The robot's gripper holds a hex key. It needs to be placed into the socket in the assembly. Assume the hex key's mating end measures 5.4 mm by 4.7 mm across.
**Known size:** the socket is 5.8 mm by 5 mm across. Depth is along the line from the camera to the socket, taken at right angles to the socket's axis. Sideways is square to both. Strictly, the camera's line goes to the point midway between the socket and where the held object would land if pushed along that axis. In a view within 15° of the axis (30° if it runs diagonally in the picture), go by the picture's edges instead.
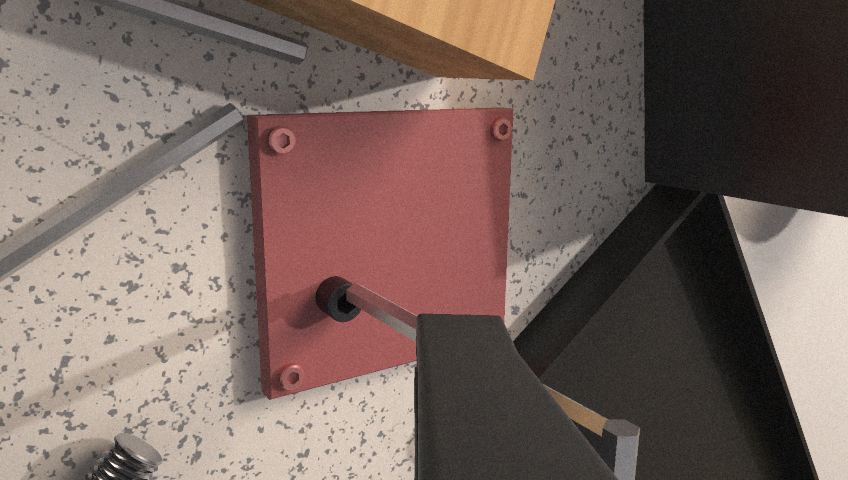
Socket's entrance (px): (346, 303)
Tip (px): (354, 293)
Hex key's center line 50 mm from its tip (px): (483, 367)
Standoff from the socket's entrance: 3 mm
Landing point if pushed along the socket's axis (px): (348, 289)
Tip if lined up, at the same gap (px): (352, 307)
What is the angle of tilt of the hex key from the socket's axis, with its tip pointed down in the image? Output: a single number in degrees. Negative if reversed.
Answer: 0
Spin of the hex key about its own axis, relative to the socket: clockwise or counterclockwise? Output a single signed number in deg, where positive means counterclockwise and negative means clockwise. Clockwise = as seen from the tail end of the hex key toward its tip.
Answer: -1
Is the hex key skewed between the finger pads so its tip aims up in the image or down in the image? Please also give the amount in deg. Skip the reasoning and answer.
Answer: Down, 3°
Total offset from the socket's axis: 4 mm
